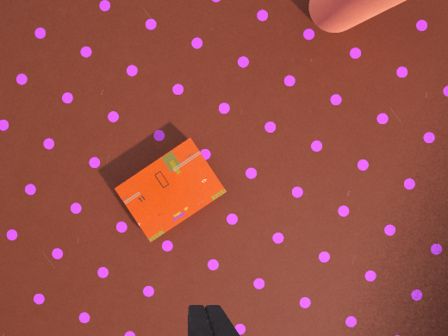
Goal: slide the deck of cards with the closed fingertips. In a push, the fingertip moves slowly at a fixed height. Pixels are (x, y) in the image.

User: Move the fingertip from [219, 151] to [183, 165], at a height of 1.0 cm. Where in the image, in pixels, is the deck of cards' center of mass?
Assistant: [169, 189]

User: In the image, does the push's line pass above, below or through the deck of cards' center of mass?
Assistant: Above it

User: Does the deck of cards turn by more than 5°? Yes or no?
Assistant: Yes
